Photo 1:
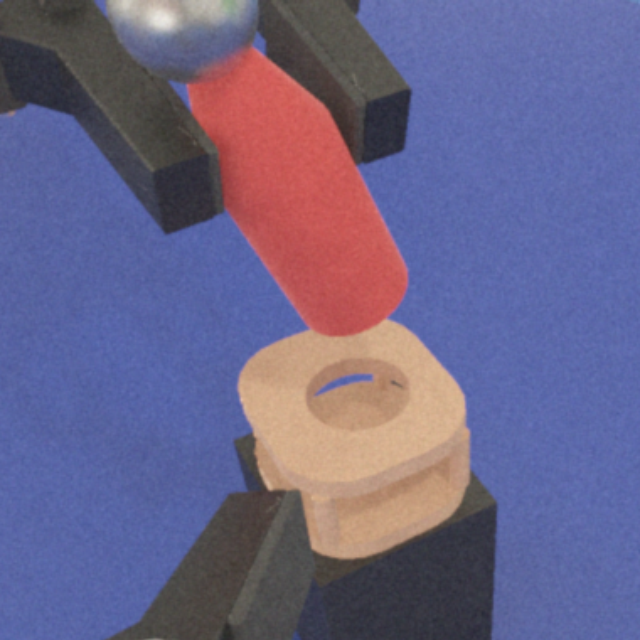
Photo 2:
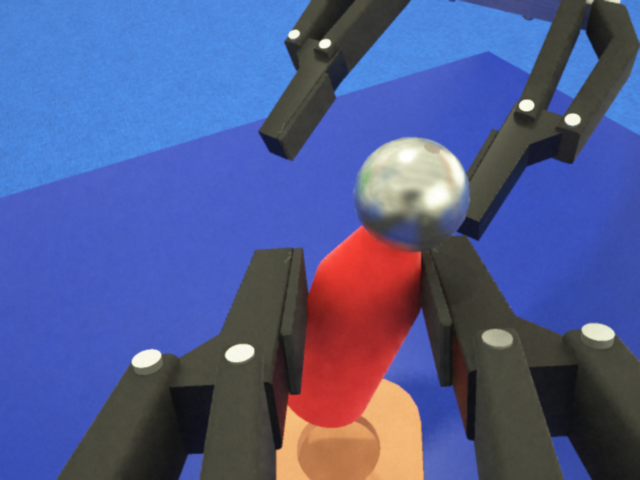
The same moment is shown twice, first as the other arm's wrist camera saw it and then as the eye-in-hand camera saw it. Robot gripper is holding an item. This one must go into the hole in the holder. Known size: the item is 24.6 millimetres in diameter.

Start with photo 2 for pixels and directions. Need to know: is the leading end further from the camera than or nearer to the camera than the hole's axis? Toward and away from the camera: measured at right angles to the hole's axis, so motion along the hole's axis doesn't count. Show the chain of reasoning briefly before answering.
Photo 2: leading end at (324, 386), hole at (338, 447)
Photo 1: leading end at (354, 292), hole at (358, 392)
Let g be the gap along the axis, d the offset away from photo 2's camera, and s the offset to the right in photo 2
s ≈ -1.2 mm
In photo 2 it looks 15.6 mm out along the axis: 0.48 g + 0.88 d + 0.01 s = 15.6
In photo 1 it looks 21.3 mm out along the axis: 0.73 g - 0.57 d - 0.38 s = 21.3
Solving: g = 29.7 mm, d = 1.5 mm
=> further
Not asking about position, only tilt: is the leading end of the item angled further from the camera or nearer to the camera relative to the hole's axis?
further
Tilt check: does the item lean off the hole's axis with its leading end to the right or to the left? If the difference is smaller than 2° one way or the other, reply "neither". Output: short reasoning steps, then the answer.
Leading end at (324, 386)
50 mm back along its center line: (383, 255)
If it were straight, that would be at (302, 249)
The difference has a component of 79.0 px to the right
At about 4.74 px/mm, that's 79.0 / 4.74 = 16.7 mm
Its rear end leans asin(16.7 / 50) = 20° that way, so its leading end points to the left
=> left
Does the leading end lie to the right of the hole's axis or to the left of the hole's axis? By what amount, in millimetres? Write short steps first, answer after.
Leading end at (324, 386), hole at (338, 447)
Gap along the axis ≈ 29.7 mm
Pushed straight in, it lands at (333, 443)
Its miss has a component of 4.0 px to the left
Scale that way ≈ 3.33 px/mm
Offset = 4.0 / 3.33 = 1.2 mm
=> left, 1.2 mm
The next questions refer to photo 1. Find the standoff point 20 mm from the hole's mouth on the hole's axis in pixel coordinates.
(350, 327)
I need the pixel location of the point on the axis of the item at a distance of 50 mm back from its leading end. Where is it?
(238, 96)
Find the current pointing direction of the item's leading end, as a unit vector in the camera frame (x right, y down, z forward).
[0.28, 0.49, 0.83]
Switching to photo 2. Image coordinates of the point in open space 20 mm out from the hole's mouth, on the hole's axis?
(332, 410)
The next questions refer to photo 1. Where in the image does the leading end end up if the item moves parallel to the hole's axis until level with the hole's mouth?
(366, 393)
